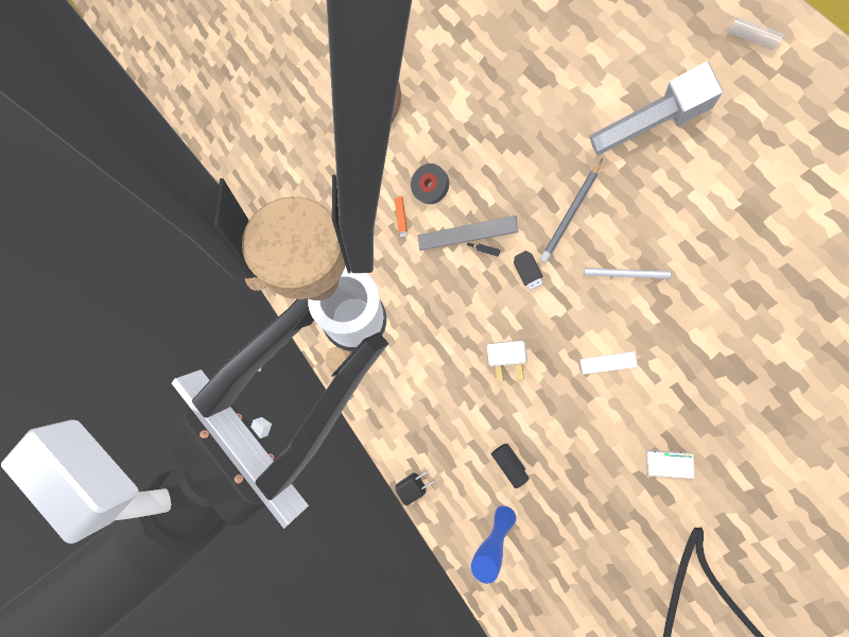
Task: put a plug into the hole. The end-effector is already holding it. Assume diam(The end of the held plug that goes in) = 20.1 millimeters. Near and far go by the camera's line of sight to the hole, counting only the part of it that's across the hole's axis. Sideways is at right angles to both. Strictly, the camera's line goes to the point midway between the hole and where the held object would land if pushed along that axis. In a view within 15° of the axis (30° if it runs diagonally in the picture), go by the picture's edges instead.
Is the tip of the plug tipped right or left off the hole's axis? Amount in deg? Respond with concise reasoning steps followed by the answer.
Tip at (317, 280)
30 mm back along its center line: (297, 249)
If it were straight, that would be at (297, 249)
The difference has a component of 0.0 px right
At about 3.38 px/mm, that's 0.0 / 3.38 = 0.0 mm
Its back end leans asin(0.0 / 30) = 0° that way
Answer: 0°

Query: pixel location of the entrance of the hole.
(343, 298)

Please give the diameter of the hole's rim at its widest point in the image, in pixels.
48 px

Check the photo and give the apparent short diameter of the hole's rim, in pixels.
45 px

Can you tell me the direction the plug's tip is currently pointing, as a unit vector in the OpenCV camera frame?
[-0.05, 0.22, 0.97]

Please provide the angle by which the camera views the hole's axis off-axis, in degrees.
18°

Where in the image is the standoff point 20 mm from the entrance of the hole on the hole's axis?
(336, 284)

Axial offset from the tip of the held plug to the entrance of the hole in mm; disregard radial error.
25.3 mm

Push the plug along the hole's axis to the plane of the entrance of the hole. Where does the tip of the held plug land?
(329, 298)
